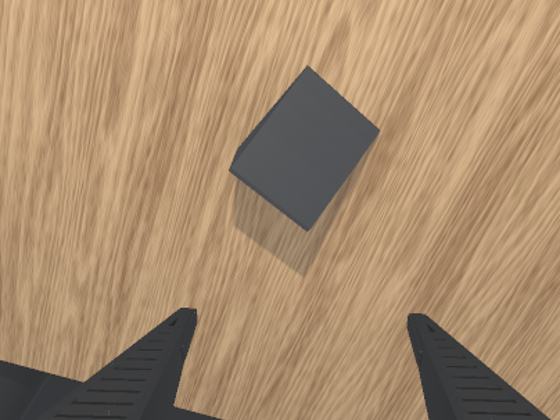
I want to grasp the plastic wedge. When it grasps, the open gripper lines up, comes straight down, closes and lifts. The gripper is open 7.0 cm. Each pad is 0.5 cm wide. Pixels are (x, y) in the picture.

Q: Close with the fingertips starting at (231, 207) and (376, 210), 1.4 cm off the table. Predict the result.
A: It slips out as the fingers close.
